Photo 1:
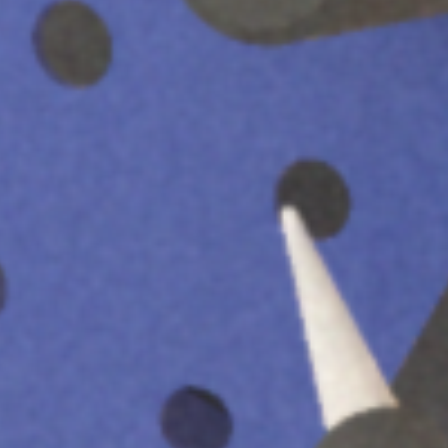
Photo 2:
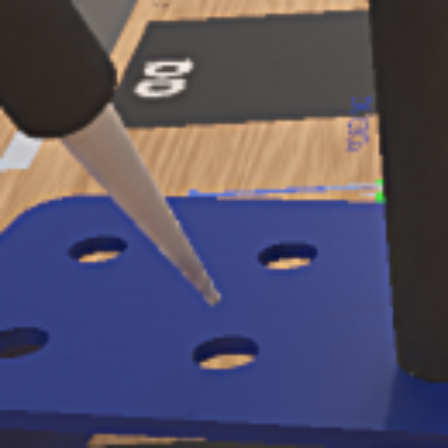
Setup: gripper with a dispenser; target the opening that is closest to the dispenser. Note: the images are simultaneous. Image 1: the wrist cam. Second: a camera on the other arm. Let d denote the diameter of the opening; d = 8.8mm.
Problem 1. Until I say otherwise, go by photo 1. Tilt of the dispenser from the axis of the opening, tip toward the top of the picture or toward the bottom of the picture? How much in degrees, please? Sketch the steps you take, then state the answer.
Tip at [289, 214]
30 mm back along its center line: [349, 381]
If it were straight, that would be at [211, 259]
The difference has a component of 129.4 px toward the bottom of the picture
At about 11.12 px/mm, that's 129.4 / 11.12 = 11.6 mm
Its tail end leans asin(11.6 / 30) = 23° that way, so its tip points toward the top of the picture
Answer: up, 23 degrees
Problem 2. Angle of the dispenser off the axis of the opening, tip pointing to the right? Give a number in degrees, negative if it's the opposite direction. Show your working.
Tip at [289, 214]
30 mm back along its center line: [349, 381]
If it were straight, that would be at [211, 259]
The difference has a component of 116.2 px to the right
At about 10.63 px/mm, that's 116.2 / 10.63 = 10.9 mm
Its tail end leans asin(10.9 / 30) = 21° that way, so its tip points to the left
Answer: -21
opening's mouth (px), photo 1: [311, 200]
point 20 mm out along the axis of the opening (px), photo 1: [267, 227]
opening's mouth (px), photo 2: [225, 352]
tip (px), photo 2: [214, 299]
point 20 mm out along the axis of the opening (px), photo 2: [207, 211]
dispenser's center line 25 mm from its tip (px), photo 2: [132, 187]
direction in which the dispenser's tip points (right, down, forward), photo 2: [0.29, 0.55, 0.78]
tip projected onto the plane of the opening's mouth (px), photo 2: [220, 350]
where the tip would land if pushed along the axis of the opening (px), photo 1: [304, 204]
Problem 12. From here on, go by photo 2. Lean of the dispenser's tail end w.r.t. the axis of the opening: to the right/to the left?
left
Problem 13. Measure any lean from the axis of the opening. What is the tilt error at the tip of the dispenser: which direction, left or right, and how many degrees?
Right, 18°
